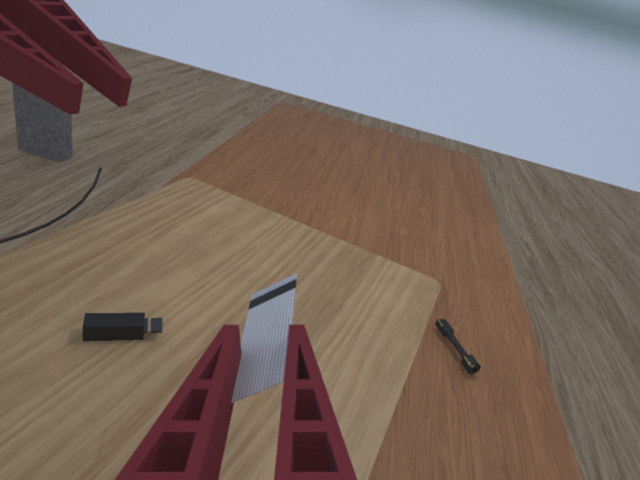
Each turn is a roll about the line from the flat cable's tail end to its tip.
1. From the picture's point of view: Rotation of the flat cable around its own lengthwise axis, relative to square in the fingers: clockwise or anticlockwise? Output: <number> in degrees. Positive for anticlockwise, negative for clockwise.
30
